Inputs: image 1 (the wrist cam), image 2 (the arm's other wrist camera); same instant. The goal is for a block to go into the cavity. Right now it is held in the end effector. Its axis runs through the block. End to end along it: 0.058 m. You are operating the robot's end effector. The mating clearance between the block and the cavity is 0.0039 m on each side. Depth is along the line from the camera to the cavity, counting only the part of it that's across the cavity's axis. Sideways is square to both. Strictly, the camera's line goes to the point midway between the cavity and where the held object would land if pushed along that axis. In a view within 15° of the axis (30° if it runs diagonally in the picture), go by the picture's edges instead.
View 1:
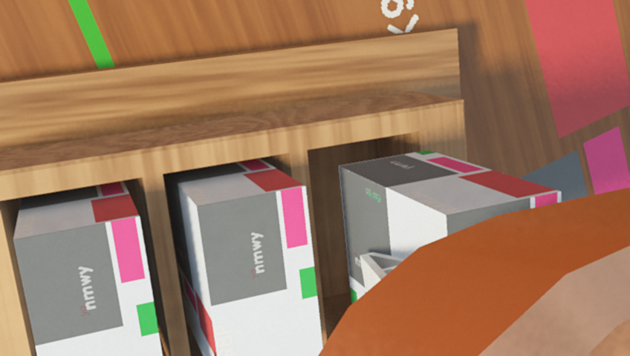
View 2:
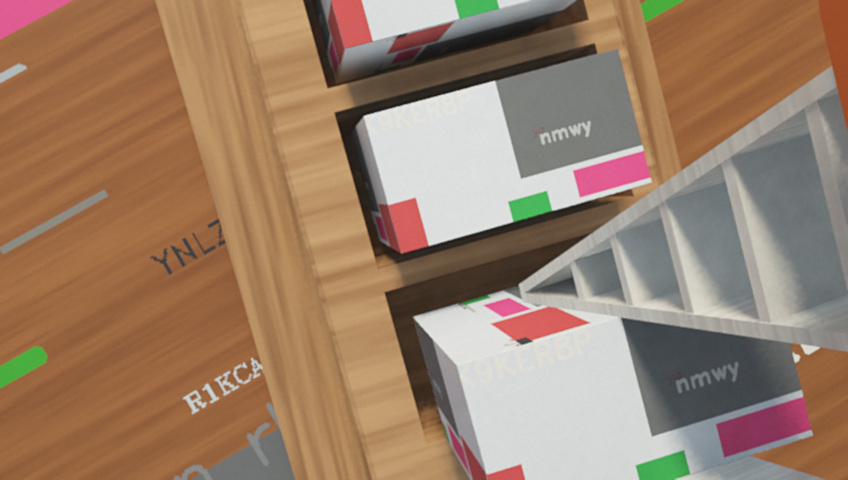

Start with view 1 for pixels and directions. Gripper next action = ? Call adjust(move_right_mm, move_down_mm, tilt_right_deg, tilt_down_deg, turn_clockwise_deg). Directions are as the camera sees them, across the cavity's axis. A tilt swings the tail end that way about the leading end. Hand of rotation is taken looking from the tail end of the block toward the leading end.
adjust(-1.6, 0.2, 0, 0, 0)
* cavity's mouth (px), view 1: (373, 238)
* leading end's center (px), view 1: (391, 245)
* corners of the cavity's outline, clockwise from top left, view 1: (306, 149), (419, 131), (431, 317), (327, 344)
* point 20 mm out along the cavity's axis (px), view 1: (403, 258)
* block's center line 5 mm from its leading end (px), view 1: (398, 250)
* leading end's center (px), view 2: (545, 343)
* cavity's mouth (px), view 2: (533, 330)
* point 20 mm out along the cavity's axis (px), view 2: (557, 344)
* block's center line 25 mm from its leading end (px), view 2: (578, 364)
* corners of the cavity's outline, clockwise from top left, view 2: (384, 292), (639, 218), (677, 367), (426, 444)
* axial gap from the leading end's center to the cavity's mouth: 8.8 mm
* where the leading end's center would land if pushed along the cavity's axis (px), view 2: (535, 337)
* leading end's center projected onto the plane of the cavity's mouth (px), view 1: (378, 237)
